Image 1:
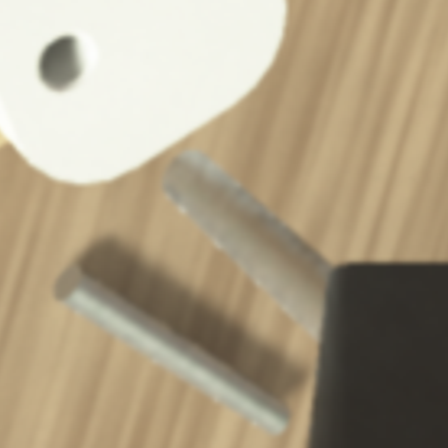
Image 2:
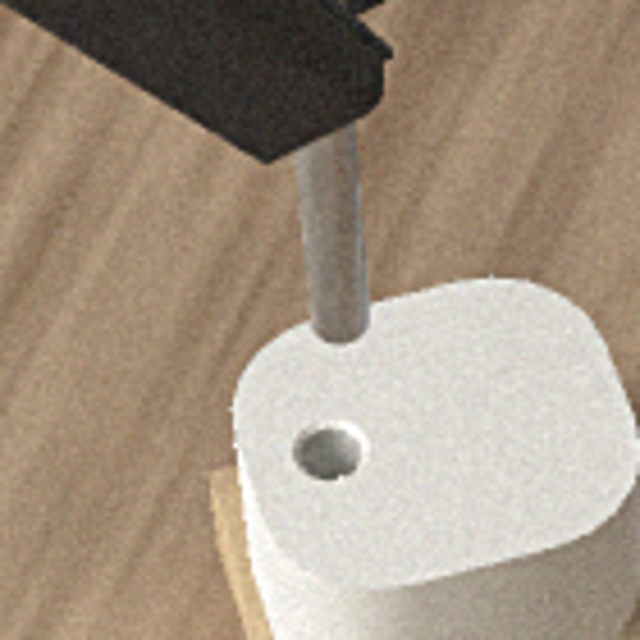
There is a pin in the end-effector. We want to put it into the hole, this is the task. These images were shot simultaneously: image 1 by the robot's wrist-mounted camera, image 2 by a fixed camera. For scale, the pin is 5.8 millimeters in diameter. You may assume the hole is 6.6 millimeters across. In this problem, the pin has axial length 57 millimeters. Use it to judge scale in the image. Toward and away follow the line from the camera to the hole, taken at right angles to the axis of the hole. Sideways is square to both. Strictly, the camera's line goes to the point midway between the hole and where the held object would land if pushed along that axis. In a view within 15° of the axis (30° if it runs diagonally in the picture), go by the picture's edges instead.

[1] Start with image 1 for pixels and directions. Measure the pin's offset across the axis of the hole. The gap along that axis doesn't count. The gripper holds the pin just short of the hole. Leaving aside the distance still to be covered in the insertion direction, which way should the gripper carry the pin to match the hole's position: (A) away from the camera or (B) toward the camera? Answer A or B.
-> B
